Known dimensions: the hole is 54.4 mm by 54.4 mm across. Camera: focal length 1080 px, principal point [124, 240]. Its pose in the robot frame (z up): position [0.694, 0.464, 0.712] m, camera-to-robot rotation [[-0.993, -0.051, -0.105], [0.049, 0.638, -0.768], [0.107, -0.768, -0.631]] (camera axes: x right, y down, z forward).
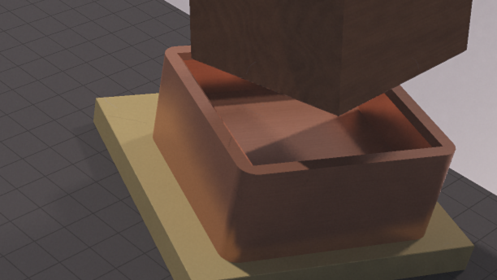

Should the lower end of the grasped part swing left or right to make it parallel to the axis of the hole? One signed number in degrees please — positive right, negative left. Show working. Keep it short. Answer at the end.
Lower end at [327, 56]
10 mm back along its center line: [328, 21]
If it were straight, that would be at [335, 23]
The difference has a component of 7.3 px left
At about 3.77 px/mm, that's 7.3 / 3.77 = 1.9 mm
Its upper end leans asin(1.9 / 10) = 11° that way, so its lower end points right
Answer: -11
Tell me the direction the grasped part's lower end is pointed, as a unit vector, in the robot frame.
[-0.17, 0.12, -0.98]
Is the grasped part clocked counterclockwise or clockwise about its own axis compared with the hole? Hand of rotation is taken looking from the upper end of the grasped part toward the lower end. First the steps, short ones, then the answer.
Across its lower end, its midline runs from [259, 32] to [403, 82]
Matched to the hole, that would run from [287, 24] to [373, 93]
So it's rolled about 23° counterclockwise
Answer: Counterclockwise
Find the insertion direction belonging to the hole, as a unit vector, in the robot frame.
[0.00, 0.00, -1.00]
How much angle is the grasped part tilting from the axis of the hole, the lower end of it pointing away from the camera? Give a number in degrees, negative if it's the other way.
-4
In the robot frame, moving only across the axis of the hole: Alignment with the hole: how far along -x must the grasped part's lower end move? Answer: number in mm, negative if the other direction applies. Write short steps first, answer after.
Move right ≈ -3.2 mm, along [-0.95, 0.30, 0.00]
Move farther from the camera ≈ 3.8 mm, along [-0.30, -0.95, 0.00]
x: -3.2 × -0.95 + 3.8 × -0.3 = 1.9 mm
Answer: -1.9
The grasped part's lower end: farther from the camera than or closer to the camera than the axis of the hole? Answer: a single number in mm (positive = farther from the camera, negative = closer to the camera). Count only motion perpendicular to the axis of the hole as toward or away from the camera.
-3.8
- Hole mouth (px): [304, 97]
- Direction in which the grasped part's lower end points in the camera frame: [0.07, 0.84, 0.55]
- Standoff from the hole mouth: 16.4 mm
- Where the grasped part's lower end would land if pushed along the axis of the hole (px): [314, 107]
